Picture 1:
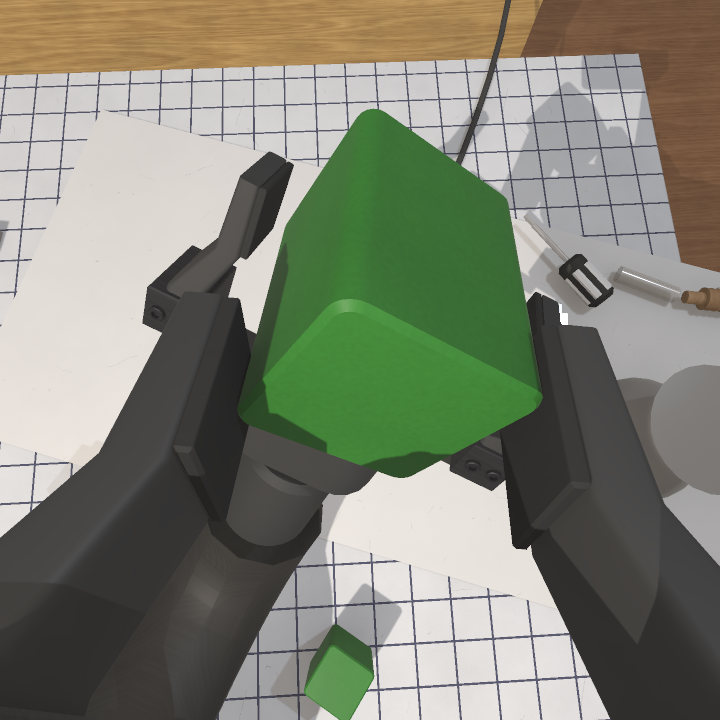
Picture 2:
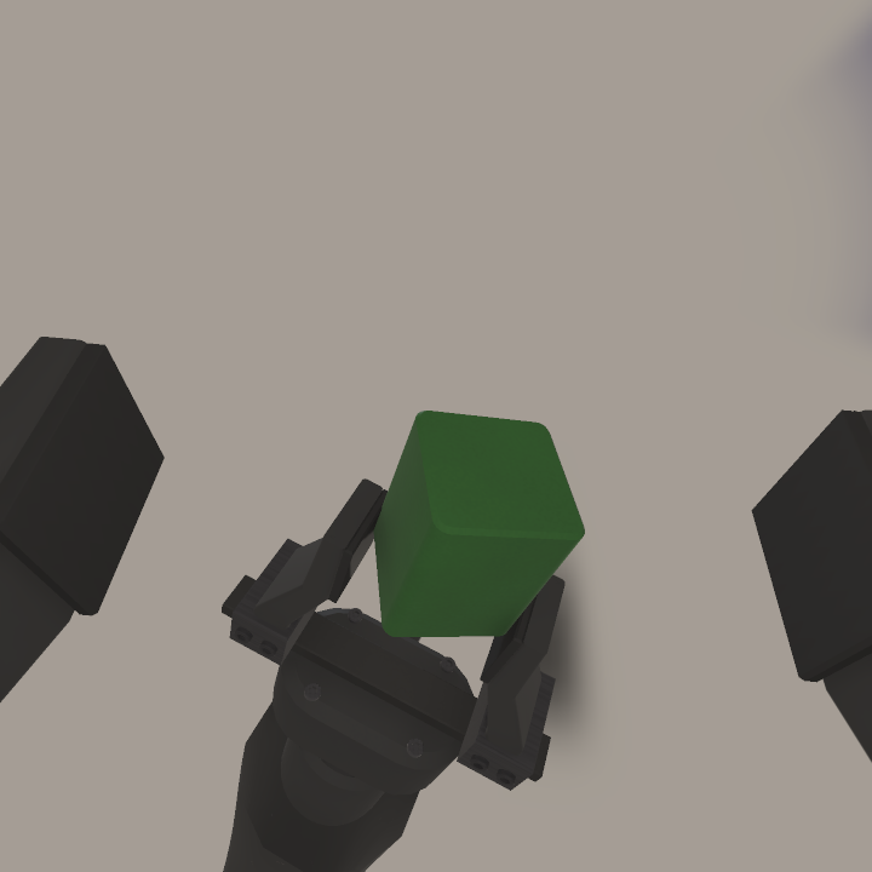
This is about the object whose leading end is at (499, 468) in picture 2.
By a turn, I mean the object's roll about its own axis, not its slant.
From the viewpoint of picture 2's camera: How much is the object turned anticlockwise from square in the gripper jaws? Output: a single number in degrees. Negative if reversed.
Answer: 30.1
